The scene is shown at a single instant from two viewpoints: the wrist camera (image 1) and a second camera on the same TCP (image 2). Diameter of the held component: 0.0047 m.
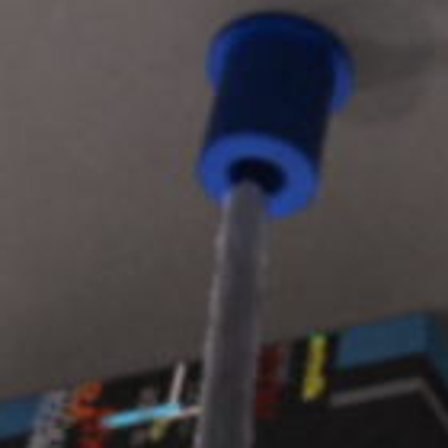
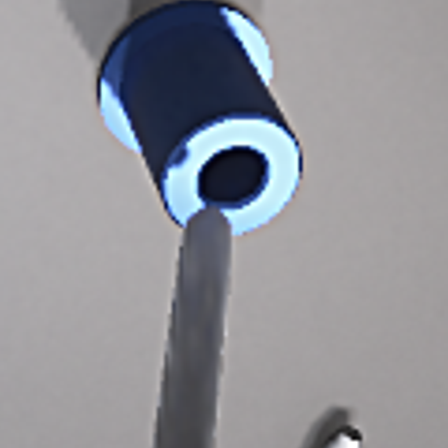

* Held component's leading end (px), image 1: (247, 191)
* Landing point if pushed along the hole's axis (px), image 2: (195, 185)

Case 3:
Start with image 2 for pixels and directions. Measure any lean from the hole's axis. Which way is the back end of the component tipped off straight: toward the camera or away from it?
The back end is tipped toward the camera.
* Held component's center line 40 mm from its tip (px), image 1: (225, 417)
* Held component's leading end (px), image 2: (210, 217)
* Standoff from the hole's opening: 0.52 cm
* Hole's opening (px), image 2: (233, 178)
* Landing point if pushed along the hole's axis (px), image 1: (254, 156)
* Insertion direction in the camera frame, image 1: [0.12, -0.59, 0.80]
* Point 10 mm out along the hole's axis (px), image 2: (264, 241)
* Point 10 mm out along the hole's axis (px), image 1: (241, 248)

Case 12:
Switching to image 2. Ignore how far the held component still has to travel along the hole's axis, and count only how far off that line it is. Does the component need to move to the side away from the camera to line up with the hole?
Yes

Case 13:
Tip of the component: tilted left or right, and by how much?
Right by 15°

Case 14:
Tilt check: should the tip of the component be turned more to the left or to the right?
left
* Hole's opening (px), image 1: (256, 179)

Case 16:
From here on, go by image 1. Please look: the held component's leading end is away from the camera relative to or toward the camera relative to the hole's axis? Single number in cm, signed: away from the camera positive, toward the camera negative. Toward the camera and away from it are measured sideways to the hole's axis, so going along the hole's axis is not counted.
-0.37

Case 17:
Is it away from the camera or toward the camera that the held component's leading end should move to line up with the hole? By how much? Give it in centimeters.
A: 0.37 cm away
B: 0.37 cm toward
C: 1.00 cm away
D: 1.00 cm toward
A
